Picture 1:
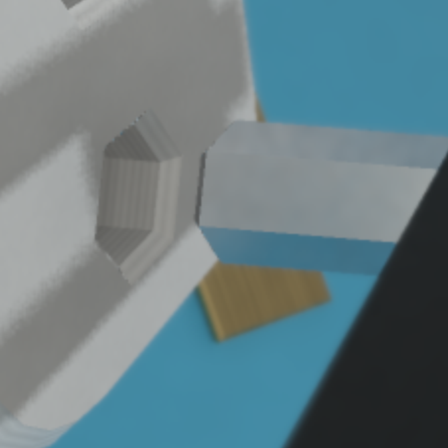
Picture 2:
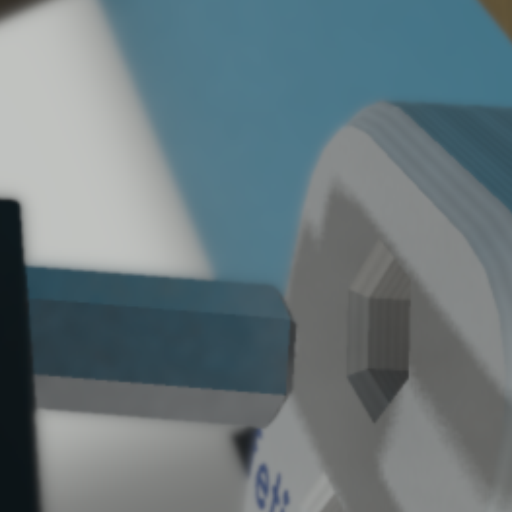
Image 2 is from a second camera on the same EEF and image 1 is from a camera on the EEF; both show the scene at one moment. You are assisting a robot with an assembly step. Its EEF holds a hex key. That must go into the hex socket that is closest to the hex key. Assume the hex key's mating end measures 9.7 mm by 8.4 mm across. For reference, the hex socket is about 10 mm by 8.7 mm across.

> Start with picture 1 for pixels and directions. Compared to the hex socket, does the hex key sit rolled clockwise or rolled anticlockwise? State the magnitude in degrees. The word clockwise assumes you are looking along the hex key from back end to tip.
1 degree clockwise
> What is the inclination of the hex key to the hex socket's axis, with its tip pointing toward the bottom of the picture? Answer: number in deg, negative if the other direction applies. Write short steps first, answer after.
Tip at [220, 190]
10 mm back along its center line: [365, 202]
If it were straight, that would be at [363, 203]
The difference has a component of 1.1 px toward the top of the picture
At about 14.9 px/mm, that's 1.1 / 14.9 = 0.1 mm
Its back end leans asin(0.1 / 10) = 1° that way, so its tip points toward the bottom of the picture
Answer: +1
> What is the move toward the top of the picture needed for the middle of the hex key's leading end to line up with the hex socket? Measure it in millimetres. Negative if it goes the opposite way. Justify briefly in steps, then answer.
Tip at [220, 190], hex socket at [141, 196]
Gap along the axis ≈ 6.5 mm
Pushed straight in, it lands at [128, 182]
Its miss has a component of 13.0 px toward the top of the picture
Scale that way ≈ 14.55 px/mm
Offset = 13.0 / 14.55 = 0.9 mm
Answer: -0.9
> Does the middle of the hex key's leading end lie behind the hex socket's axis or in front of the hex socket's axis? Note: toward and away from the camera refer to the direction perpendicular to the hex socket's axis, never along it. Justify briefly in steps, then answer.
Picture 1: tip at [220, 190], hex socket at [141, 196]
Picture 2: tip at [278, 357], hex socket at [376, 330]
Let g be the gap along the axis, d the offset away from picture 1's camera, and s the offset downward in picture 1
s ≈ -0.9 mm
In picture 1 it looks 4.9 mm out along the axis: 0.89 g + 0.46 d = 4.9
In picture 2 it looks 2.1 mm across the axis (down is positive): -0.85 d - 0.53 s = 2.1
Solving: g = 6.5 mm, d = -1.9 mm
Answer: In front
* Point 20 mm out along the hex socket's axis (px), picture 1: [420, 221]
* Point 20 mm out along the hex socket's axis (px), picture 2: [77, 314]
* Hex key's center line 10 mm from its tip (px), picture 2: [128, 344]
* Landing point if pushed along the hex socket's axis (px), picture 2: [376, 362]
